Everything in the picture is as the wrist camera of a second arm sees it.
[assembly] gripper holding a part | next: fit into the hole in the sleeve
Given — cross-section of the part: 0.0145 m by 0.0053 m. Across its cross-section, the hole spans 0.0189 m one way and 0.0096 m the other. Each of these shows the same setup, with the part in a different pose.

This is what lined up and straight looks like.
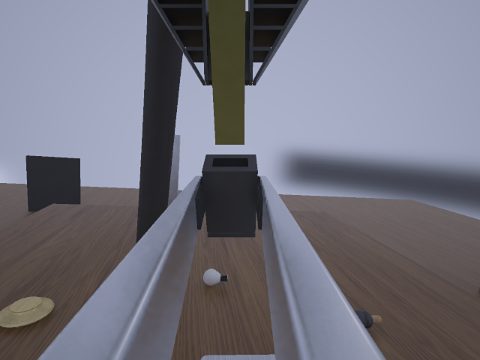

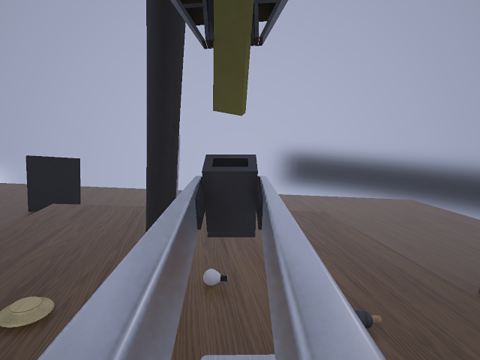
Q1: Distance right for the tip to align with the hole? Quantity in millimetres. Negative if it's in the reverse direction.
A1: 0
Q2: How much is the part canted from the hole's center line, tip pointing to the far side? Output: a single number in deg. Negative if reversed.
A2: 0.4
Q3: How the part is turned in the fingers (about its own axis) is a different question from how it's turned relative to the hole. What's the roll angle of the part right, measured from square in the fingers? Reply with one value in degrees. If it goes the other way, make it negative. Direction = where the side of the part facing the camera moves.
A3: -20.6
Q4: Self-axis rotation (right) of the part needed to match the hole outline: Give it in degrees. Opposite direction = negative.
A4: 20.5

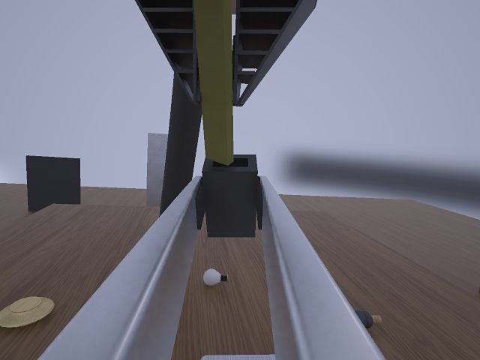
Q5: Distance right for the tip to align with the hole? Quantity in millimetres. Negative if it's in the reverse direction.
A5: 6
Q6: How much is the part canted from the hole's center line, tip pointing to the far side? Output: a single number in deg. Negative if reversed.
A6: 0.6
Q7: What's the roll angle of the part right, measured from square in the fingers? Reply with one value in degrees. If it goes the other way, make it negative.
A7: -25.8
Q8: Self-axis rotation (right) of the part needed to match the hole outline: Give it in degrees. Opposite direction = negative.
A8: 33.9

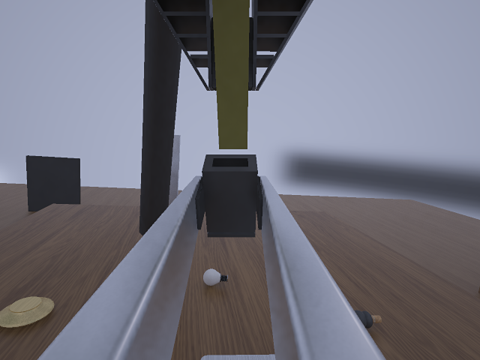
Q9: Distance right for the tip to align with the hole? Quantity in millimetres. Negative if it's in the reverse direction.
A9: -2
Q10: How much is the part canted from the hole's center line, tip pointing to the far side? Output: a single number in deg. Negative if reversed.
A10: 0.1
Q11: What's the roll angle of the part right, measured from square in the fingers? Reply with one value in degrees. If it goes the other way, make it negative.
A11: 0.0
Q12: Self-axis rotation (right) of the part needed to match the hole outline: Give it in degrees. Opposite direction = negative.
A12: 0.0
